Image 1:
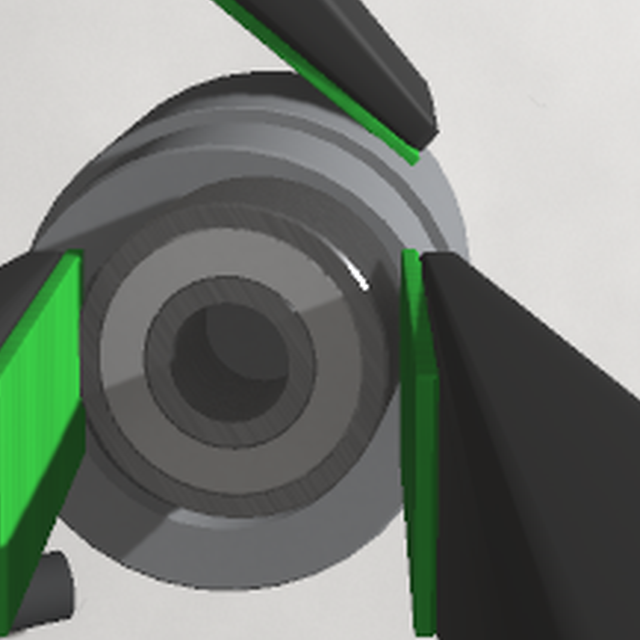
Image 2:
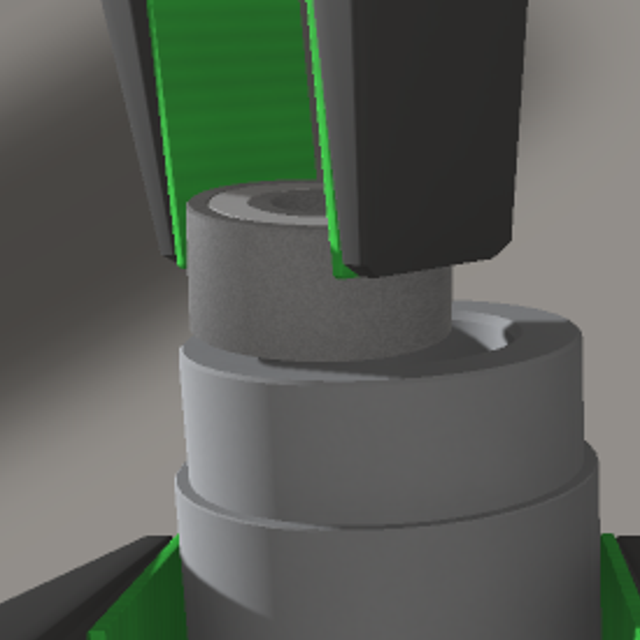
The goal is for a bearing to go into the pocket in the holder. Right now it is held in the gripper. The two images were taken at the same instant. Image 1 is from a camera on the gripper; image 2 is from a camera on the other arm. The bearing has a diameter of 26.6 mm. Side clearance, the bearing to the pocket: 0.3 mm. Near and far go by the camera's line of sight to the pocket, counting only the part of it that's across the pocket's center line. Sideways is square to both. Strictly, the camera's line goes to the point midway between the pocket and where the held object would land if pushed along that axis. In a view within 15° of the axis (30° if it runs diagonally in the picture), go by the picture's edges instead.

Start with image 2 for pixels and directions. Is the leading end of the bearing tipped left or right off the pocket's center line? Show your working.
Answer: Leading end at (321, 324)
10 mm back along its center line: (321, 227)
If it were straight, that would be at (315, 226)
The difference has a component of 5.7 px right
At about 10.03 px/mm, that's 5.7 / 10.03 = 0.6 mm
Its rear end leans asin(0.6 / 10) = 3° that way, so its leading end points left
Answer: left
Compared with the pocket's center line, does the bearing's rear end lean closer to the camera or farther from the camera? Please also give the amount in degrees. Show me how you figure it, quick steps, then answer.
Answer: If it were straight, the bearing would be seen about 79° from end-on
It's seen about 74° from end-on
Its rear end leans 79 - 74 = 5° closer to the camera, so its leading end points farther from the camera
Answer: 5° closer
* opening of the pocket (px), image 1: (222, 372)
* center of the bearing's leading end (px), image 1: (261, 324)
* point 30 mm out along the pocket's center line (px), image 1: (168, 485)
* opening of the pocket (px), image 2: (381, 335)
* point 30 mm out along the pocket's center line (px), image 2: (366, 34)
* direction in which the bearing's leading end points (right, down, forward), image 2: [-0.03, 0.95, 0.32]
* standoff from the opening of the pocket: 1.4 mm
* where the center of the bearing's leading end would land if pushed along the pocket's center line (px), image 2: (322, 337)
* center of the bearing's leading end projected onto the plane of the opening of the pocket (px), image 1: (263, 320)
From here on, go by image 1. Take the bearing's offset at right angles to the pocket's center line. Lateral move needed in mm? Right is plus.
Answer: -1.4 mm
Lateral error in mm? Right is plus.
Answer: 1.4 mm
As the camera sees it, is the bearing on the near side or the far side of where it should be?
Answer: the near side
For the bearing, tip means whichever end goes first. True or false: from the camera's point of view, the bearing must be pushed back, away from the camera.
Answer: True
